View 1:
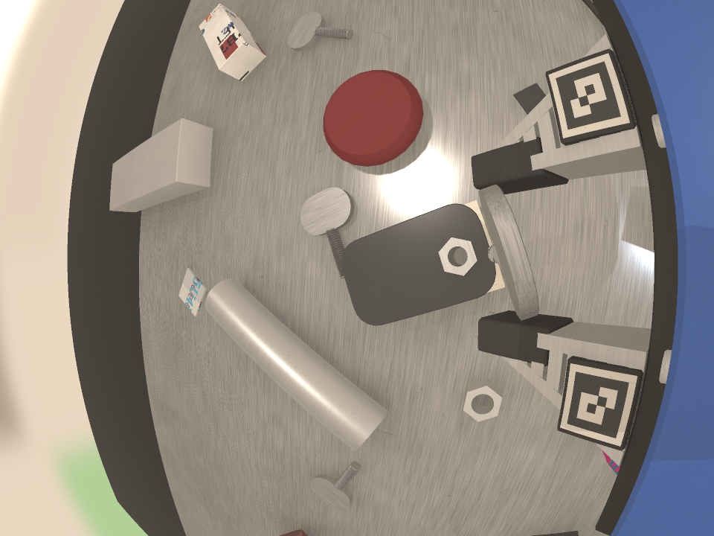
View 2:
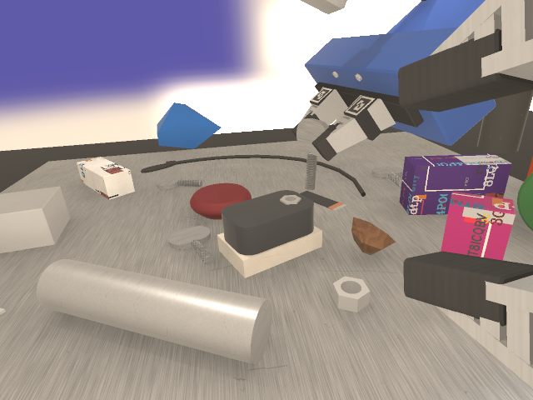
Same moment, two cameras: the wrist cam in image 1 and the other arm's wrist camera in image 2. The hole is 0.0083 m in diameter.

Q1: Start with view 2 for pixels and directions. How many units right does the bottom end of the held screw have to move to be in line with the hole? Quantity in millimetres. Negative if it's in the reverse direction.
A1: -15.0
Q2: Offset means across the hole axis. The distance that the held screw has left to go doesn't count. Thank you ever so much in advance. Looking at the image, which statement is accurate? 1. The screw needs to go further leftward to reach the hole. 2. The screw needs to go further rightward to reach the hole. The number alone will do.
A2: 1
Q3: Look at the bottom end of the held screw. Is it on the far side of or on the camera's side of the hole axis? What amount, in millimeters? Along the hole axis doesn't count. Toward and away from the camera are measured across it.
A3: 6.6 mm to the far side
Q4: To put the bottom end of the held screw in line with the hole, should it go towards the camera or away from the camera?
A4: Towards
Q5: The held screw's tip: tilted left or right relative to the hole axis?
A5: Left
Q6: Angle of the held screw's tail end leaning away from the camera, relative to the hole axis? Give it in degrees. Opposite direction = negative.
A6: 1
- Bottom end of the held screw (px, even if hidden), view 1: [497, 252]
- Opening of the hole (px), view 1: [457, 256]
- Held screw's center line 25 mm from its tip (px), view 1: [503, 252]
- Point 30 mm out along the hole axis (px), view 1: [447, 257]
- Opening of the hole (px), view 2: [290, 198]
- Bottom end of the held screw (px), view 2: [309, 188]
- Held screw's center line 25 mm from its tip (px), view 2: [311, 157]
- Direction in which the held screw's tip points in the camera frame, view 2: [-0.01, 0.92, 0.39]
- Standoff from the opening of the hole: 5.2 mm
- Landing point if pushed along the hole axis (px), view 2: [309, 195]
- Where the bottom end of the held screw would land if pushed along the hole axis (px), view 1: [497, 252]
